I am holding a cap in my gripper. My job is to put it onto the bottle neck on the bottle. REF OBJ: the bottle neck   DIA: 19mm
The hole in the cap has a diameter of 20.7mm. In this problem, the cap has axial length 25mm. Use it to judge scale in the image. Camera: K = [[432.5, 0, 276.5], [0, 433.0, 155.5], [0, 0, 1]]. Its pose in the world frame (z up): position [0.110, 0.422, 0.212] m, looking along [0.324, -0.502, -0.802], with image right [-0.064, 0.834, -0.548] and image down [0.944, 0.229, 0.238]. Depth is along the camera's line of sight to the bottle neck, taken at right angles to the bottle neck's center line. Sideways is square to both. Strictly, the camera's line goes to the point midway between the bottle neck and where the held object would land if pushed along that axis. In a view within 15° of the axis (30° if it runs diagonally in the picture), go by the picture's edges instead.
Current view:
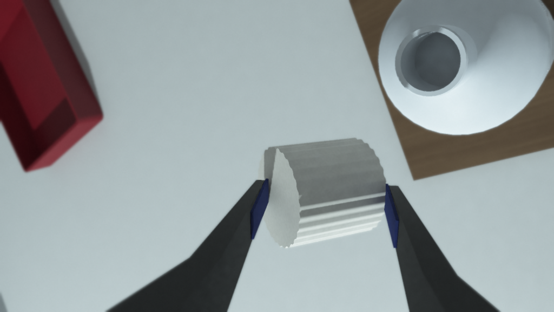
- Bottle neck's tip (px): (429, 62)
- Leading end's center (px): (357, 184)
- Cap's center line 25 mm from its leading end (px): (277, 197)
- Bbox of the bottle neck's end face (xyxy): [394, 24, 467, 97]
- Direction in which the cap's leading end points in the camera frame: [0.91, -0.11, 0.40]
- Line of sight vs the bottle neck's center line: 15°
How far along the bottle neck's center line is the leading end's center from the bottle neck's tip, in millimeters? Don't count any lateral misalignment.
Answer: Hard to tell when looking along the axis: probably 7 to 20 mm. A side view would settle it.
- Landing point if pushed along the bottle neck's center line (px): (371, 173)
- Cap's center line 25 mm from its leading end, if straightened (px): (315, 214)
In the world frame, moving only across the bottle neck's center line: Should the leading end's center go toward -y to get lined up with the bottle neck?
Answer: No
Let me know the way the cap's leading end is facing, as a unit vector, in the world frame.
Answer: [-0.03, 0.53, -0.85]
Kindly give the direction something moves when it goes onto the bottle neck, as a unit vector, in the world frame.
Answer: [0.00, 0.00, -1.00]
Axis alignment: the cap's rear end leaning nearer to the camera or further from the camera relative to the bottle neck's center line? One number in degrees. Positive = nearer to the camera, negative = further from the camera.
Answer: -27
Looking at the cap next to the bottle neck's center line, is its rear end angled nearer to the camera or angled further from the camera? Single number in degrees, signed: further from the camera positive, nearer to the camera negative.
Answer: +27
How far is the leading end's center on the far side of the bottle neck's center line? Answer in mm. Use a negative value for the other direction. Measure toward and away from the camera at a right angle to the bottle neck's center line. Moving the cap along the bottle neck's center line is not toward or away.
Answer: +31
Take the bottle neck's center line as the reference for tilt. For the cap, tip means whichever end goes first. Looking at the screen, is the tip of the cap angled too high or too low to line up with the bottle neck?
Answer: Too low
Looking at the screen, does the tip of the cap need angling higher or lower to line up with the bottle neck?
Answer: Higher
